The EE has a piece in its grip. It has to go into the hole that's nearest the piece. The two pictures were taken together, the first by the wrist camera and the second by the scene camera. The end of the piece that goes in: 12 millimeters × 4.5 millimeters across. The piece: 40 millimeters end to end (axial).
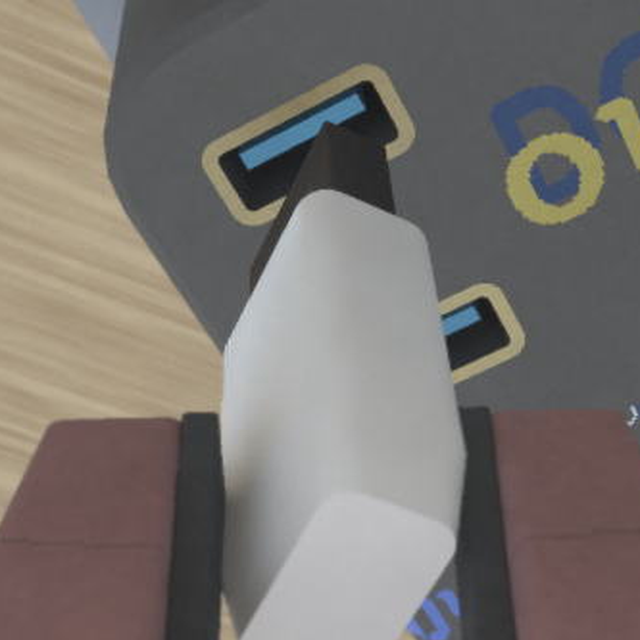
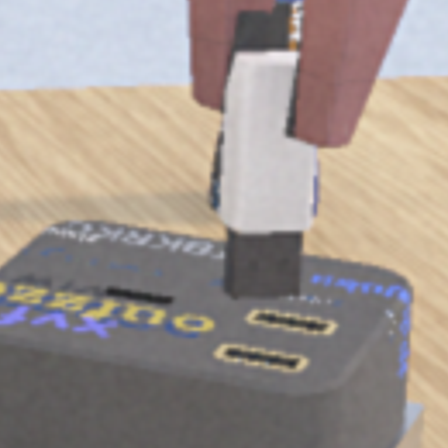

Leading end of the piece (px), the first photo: (316, 209)
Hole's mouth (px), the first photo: (308, 147)
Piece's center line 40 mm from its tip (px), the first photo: (344, 593)
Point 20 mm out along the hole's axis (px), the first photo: (317, 283)
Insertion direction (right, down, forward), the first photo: [-0.06, -0.63, 0.77]
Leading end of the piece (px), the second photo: (260, 293)
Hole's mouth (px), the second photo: (261, 358)
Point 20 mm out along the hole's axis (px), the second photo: (267, 242)
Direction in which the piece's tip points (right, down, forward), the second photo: [-0.02, 0.99, 0.17]
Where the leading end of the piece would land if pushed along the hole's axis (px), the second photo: (257, 358)
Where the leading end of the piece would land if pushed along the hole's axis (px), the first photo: (311, 137)
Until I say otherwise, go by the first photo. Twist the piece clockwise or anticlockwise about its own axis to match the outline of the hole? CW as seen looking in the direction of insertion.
Clockwise
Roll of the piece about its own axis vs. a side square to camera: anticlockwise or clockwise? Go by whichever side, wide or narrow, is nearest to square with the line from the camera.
Clockwise
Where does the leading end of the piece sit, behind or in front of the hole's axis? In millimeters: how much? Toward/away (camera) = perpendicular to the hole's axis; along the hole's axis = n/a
In front, 0.7 mm
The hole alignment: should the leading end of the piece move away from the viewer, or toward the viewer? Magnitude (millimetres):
Away, 0.7 mm
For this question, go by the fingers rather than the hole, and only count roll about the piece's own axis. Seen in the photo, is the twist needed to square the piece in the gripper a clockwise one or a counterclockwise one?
It's a counterclockwise twist.
